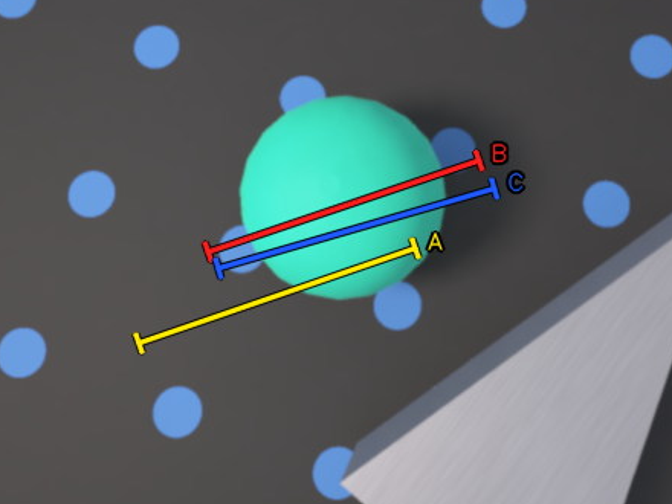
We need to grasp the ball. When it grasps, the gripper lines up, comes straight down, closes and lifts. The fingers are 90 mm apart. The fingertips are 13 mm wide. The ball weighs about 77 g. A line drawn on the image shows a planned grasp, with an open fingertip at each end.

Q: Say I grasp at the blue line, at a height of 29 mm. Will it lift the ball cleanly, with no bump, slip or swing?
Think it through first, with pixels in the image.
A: Open fingertips: (218, 268) and (494, 188)
Way in: clear.
The fingers overlap it by 33 mm from their tips.
Width at the pads: 61 mm
Once gripped, the pads press on it about 10° from head-on.
Weight: about 77 g
Center of mass: (344, 196), 10 mm horizontally from the middle of where it's gripped
The pads can hold that.
Answer: Yes.
